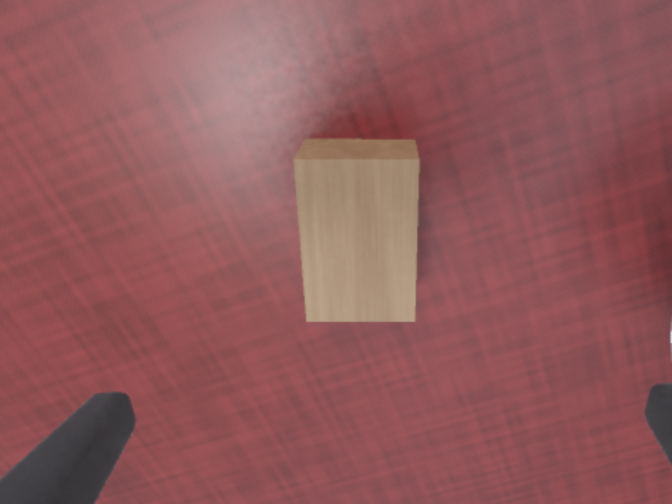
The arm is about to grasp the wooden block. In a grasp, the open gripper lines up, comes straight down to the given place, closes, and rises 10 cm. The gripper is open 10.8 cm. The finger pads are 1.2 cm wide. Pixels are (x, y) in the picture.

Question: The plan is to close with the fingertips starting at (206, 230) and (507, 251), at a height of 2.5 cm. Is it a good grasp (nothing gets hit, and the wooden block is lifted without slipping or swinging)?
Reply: Yes
